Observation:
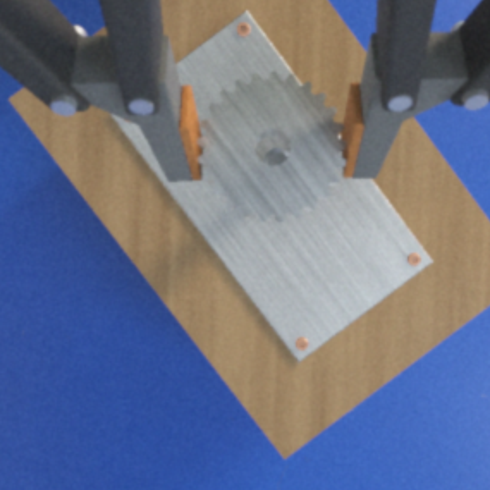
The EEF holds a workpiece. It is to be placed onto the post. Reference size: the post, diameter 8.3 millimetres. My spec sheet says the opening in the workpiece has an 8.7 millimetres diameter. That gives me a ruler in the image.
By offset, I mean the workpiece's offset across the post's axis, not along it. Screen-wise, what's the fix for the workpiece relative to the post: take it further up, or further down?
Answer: Take it further down on the screen.
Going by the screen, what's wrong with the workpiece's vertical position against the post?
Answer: It's high
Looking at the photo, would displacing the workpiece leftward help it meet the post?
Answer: No
